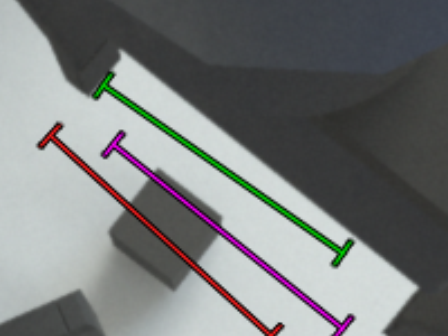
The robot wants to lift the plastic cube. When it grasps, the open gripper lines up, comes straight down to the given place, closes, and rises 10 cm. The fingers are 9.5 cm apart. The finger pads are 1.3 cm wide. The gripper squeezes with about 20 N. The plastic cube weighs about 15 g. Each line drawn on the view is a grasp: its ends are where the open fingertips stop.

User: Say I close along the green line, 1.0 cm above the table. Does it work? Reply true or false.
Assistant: false
